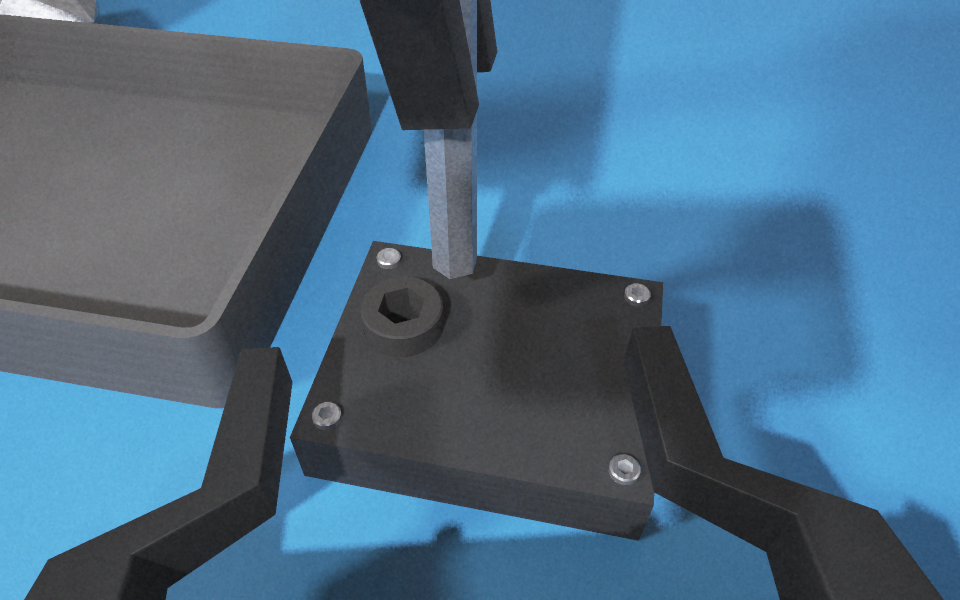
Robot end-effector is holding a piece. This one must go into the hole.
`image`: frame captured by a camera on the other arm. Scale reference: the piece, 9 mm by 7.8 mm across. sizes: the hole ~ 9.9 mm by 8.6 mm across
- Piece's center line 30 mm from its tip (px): x=450, y=137
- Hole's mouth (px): x=401, y=305
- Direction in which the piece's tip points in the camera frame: [0.01, 0.66, 0.75]
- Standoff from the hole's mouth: 0.0099 m

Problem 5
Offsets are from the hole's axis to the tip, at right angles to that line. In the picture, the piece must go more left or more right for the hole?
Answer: More left
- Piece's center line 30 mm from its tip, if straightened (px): x=450, y=137

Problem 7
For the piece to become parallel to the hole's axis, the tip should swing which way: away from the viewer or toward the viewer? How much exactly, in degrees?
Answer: 0 degrees

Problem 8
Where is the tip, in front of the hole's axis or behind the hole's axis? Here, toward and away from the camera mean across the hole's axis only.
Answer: Behind

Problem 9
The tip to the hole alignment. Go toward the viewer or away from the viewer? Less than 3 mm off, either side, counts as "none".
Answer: none
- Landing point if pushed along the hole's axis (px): x=456, y=298
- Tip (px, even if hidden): x=455, y=264
